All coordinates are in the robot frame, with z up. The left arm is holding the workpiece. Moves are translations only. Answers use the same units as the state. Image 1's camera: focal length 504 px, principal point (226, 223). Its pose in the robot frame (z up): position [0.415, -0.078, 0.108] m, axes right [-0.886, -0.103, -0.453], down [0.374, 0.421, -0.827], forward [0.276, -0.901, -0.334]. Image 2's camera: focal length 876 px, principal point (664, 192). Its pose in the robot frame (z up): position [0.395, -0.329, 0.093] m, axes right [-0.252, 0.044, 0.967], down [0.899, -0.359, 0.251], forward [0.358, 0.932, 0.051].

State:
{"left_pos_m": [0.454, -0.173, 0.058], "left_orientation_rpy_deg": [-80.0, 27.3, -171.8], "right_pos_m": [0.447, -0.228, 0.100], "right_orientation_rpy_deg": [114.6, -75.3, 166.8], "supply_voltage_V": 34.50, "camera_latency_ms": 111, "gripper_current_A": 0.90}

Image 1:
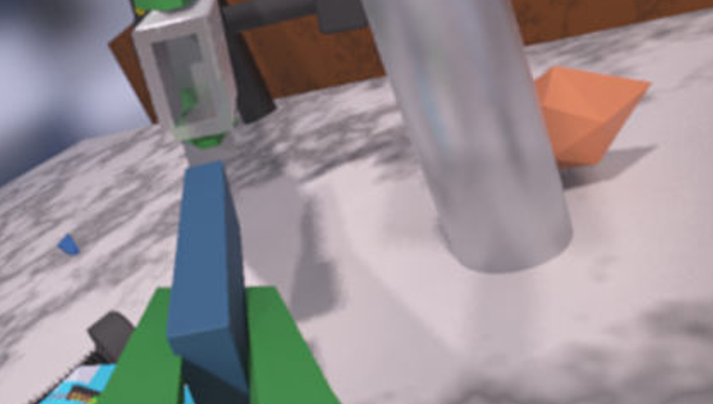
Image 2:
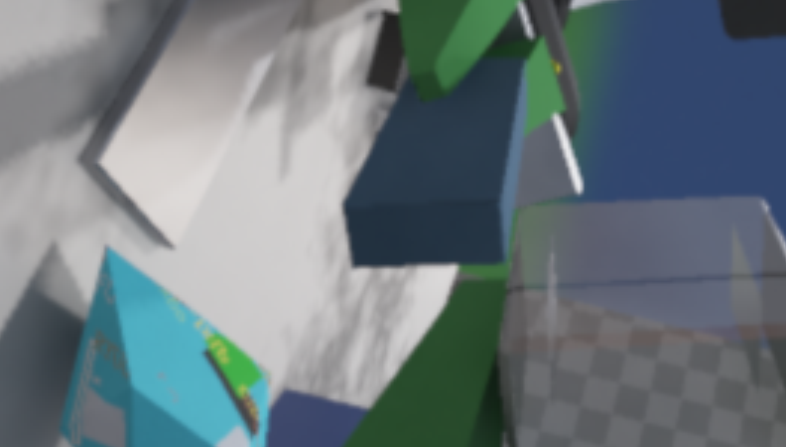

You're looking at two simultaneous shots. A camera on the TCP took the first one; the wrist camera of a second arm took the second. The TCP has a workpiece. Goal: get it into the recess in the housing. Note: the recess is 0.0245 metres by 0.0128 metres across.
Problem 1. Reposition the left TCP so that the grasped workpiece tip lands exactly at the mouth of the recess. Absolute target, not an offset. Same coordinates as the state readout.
[0.447, -0.180, 0.090]
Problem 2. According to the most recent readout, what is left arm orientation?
[-80.0, 27.3, -171.8]
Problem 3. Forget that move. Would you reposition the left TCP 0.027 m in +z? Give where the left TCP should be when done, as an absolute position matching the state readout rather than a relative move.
[0.454, -0.173, 0.085]
